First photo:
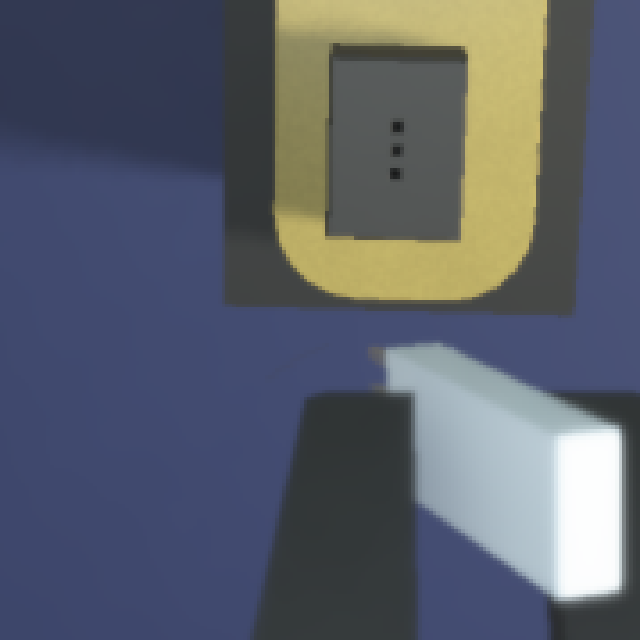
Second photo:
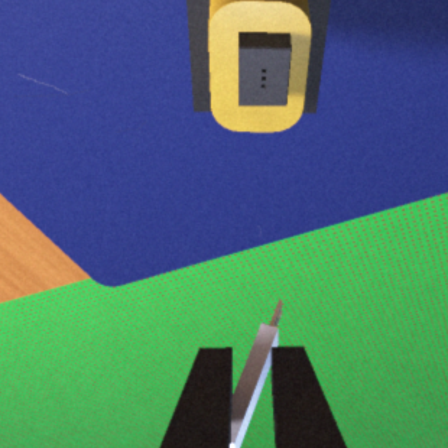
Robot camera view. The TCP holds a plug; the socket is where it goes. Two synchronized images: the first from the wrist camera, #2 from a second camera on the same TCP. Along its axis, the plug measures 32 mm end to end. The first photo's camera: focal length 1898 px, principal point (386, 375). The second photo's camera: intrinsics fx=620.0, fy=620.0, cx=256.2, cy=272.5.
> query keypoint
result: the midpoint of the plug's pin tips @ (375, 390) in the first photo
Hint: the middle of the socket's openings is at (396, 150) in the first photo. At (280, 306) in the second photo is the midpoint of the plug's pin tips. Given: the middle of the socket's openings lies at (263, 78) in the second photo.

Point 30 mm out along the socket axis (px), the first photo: (397, 223)
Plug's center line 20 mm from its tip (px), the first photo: (498, 461)
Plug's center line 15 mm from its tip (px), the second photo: (256, 369)
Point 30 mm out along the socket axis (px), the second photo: (266, 150)
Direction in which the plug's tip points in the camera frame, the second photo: [0.34, -0.81, 0.47]
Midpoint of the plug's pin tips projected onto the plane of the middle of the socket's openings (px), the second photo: (270, 81)
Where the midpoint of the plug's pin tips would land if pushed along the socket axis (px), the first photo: (379, 142)
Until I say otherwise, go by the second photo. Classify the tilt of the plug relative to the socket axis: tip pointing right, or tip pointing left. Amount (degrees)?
21° right
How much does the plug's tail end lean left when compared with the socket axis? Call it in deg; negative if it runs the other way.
21
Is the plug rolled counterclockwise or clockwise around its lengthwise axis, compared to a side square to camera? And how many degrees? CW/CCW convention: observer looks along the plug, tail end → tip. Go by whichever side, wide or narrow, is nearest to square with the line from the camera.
9° counterclockwise
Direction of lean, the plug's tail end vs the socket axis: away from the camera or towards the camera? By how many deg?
6° away
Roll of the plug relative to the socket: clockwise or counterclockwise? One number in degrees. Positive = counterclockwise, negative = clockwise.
2
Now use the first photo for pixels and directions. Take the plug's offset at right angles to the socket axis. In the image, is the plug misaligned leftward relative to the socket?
Yes
